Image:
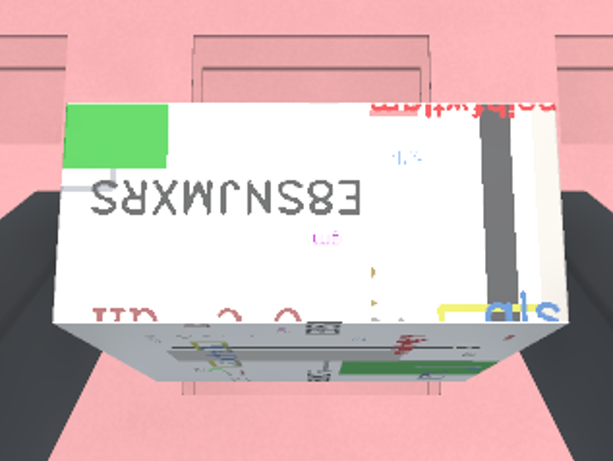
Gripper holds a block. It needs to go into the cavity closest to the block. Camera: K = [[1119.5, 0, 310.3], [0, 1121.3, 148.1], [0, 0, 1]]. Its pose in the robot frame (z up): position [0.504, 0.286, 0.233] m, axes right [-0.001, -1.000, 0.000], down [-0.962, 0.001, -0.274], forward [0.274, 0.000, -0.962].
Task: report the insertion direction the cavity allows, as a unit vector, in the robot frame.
[0.00, 0.00, -1.00]
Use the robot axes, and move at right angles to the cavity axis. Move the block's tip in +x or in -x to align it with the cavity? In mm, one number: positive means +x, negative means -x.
2.1
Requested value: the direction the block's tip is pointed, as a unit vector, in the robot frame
[0.00, 0.00, -1.00]
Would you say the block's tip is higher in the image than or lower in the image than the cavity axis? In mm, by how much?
2.1 mm lower
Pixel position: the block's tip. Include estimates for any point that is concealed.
(310, 313)
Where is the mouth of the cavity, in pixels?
(311, 332)
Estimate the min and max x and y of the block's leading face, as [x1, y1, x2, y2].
[157, 246, 463, 382]
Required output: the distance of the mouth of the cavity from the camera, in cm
20.0 cm
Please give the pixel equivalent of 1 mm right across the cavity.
5.7
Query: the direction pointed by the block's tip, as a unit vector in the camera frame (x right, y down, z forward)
[0.00, 0.27, 0.96]
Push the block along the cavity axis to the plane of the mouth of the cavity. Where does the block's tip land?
(310, 344)
